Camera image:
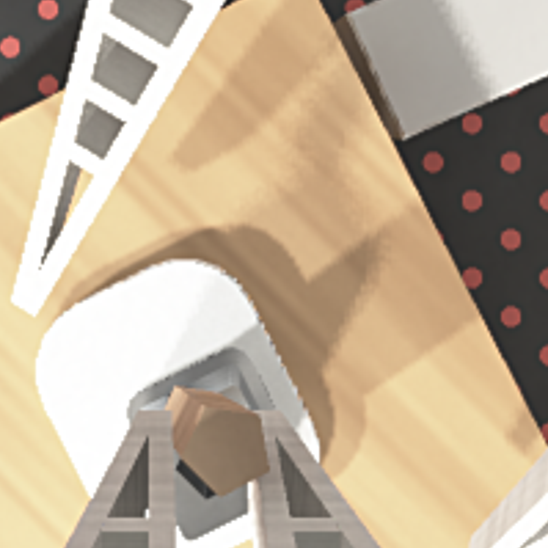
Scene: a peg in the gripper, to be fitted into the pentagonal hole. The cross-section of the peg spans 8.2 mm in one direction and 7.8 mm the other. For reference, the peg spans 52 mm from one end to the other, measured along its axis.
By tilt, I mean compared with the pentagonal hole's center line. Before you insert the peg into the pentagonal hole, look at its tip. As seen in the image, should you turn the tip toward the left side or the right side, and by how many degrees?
The right side, 4 degrees
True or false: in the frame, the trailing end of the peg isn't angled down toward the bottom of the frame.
True
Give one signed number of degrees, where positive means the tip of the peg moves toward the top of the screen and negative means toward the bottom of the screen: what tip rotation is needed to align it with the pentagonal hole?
7
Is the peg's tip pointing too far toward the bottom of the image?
Yes
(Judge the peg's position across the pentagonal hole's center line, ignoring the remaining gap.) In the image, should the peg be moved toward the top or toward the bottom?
Bottom
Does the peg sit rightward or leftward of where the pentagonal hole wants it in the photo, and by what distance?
Leftward, 2.4 mm
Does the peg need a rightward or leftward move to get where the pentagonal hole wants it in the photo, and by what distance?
Rightward, 2.4 mm
